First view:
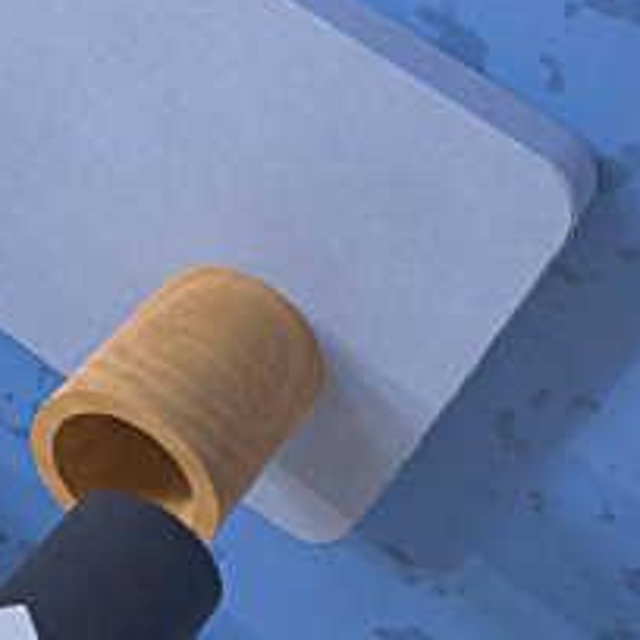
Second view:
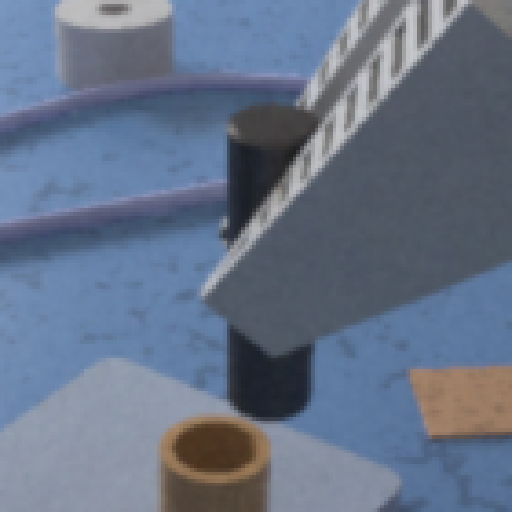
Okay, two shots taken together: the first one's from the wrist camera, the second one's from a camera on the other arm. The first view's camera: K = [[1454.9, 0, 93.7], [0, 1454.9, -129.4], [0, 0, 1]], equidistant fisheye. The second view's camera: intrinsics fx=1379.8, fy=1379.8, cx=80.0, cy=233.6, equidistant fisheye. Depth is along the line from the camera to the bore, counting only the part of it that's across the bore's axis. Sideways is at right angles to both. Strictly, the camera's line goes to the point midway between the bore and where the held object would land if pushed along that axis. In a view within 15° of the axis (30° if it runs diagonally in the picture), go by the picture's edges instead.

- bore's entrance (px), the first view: x=121, y=478
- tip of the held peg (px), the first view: x=149, y=551
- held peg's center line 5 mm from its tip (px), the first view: x=111, y=599
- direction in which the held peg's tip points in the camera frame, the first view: [0.54, -0.34, 0.77]
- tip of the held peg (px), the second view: x=269, y=398
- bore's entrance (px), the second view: x=215, y=447
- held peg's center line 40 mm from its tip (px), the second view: x=273, y=152
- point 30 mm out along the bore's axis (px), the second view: x=218, y=270
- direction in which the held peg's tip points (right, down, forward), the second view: [0.06, 0.86, 0.51]
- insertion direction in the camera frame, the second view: [0.04, 0.88, 0.48]
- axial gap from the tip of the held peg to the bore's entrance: 8 mm
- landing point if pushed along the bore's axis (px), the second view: x=267, y=442
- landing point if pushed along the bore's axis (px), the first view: x=205, y=483

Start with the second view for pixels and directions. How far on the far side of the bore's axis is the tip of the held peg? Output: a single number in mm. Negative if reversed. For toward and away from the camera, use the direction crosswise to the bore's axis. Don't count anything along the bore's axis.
1

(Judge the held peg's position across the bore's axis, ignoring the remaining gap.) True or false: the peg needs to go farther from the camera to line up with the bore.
False

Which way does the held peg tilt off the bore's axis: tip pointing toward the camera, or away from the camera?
away

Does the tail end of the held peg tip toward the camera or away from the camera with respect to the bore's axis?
toward

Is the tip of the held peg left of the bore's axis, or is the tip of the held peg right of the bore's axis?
right

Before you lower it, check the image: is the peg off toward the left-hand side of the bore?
No

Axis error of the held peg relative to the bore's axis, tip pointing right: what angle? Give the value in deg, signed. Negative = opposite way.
1

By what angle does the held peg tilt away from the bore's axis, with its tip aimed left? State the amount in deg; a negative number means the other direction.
-1
